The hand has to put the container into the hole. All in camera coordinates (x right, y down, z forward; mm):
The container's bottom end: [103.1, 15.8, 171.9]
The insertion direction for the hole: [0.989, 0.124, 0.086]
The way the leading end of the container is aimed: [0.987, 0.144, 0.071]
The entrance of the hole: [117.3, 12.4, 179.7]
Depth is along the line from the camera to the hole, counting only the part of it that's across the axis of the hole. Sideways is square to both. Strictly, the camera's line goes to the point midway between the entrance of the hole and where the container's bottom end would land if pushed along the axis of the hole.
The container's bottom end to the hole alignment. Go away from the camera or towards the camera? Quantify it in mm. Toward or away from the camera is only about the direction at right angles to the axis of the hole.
Away, 6.7 mm
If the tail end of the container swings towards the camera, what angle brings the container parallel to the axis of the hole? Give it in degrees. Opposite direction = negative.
0.9
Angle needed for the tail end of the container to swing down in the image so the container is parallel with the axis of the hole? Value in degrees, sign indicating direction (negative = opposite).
1.1
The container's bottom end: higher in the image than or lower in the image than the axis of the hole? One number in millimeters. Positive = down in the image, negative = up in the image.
5.2
